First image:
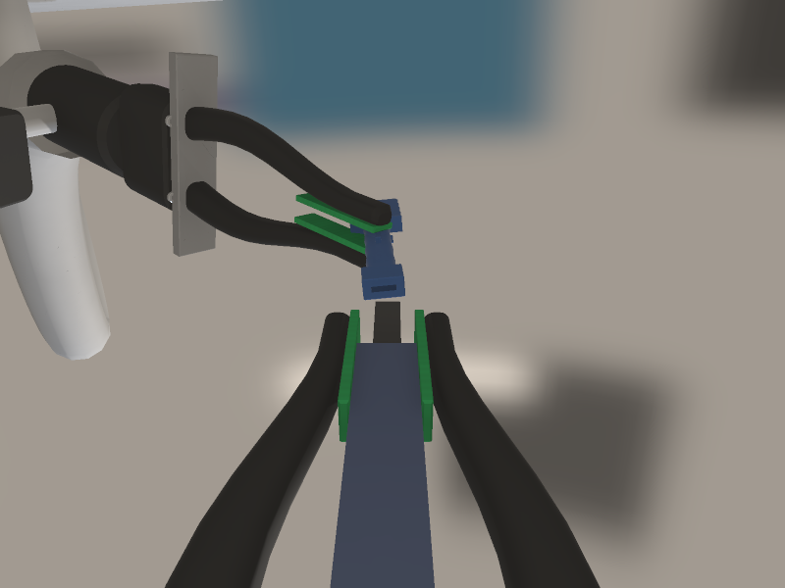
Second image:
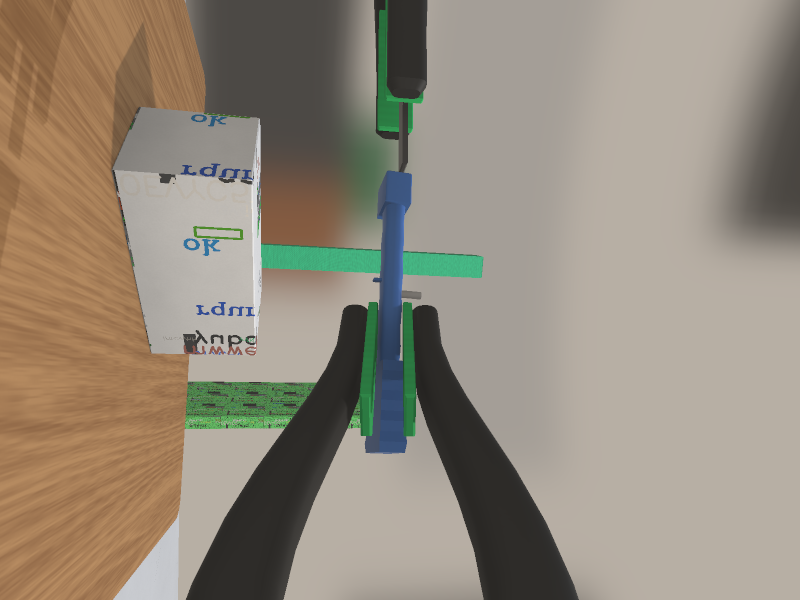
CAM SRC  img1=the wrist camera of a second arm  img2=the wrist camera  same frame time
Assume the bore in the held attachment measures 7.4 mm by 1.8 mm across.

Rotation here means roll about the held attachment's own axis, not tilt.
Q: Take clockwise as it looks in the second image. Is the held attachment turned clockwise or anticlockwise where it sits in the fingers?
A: Clockwise

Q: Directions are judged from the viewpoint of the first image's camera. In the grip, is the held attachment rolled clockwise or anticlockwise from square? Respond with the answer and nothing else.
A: Anticlockwise

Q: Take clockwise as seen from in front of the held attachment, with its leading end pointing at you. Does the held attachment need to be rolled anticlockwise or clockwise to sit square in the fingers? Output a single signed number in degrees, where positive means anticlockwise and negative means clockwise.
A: -13

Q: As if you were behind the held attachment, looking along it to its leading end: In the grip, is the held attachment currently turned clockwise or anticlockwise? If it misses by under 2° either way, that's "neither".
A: Clockwise
